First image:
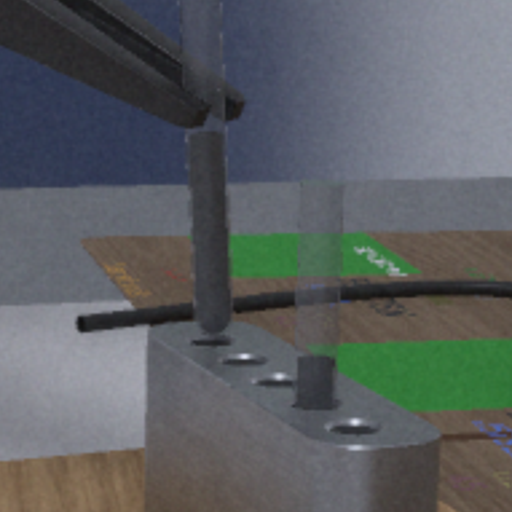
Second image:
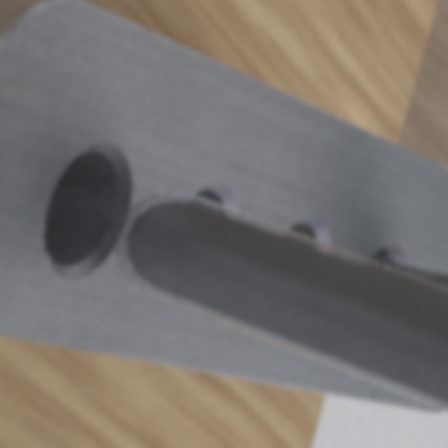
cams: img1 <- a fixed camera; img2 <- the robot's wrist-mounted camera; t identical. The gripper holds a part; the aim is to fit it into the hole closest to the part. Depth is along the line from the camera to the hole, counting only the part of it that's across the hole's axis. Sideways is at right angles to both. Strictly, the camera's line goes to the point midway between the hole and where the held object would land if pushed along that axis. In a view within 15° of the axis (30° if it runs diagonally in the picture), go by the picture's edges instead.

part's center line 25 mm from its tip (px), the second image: (394, 329)
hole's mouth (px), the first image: (211, 340)
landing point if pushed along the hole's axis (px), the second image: (110, 223)
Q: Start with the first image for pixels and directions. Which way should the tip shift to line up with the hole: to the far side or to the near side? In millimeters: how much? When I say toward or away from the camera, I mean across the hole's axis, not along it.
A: far side, 3.3 mm
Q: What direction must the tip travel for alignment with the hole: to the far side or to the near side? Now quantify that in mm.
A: far side, 3.3 mm
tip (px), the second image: (127, 227)
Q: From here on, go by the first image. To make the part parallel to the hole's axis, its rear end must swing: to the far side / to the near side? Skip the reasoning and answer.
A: far side
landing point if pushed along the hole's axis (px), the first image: (214, 344)
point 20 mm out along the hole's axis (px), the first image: (213, 247)
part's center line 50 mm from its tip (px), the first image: (204, 105)
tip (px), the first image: (215, 336)
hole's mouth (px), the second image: (89, 210)
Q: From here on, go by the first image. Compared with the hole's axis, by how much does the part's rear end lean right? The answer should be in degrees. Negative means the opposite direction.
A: -4
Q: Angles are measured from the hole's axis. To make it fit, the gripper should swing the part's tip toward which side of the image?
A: Left
